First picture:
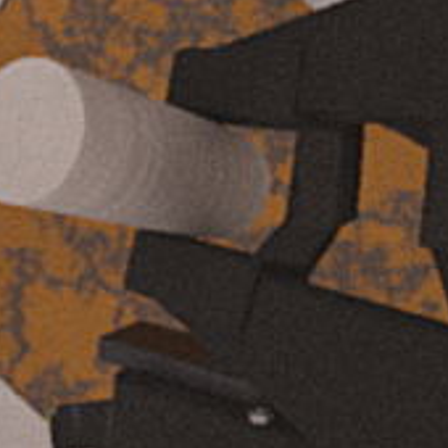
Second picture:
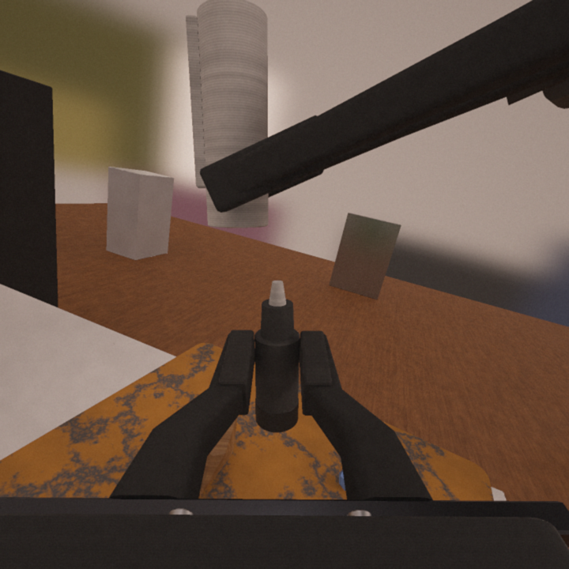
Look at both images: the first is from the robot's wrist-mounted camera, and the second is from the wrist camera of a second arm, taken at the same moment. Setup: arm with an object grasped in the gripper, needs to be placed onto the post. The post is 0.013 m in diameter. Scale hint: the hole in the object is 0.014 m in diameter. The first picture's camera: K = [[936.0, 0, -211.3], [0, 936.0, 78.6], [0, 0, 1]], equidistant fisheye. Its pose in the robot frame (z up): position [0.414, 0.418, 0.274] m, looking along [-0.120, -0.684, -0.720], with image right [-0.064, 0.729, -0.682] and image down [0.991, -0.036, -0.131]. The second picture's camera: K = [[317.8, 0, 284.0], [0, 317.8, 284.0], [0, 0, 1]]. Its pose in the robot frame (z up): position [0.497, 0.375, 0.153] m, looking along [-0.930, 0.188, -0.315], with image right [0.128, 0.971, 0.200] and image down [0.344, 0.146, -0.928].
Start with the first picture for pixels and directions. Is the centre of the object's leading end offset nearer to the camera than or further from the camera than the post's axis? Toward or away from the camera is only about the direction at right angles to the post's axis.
further
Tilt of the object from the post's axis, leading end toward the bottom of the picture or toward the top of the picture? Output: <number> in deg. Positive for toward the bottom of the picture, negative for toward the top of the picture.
+2
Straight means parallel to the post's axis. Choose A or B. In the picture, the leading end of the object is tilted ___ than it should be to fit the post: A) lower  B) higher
A
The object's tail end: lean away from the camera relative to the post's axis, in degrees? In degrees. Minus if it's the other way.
+1
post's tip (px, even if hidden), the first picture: (357, 54)
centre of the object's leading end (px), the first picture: (221, 185)
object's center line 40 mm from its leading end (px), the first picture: (63, 141)
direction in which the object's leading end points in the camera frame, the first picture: [0.79, 0.21, 0.57]
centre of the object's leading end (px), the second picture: (238, 225)
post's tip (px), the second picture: (277, 281)
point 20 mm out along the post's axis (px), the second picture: (277, 226)
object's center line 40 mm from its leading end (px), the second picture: (233, 54)
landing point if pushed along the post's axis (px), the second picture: (240, 305)
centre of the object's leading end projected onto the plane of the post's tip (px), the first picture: (282, 197)
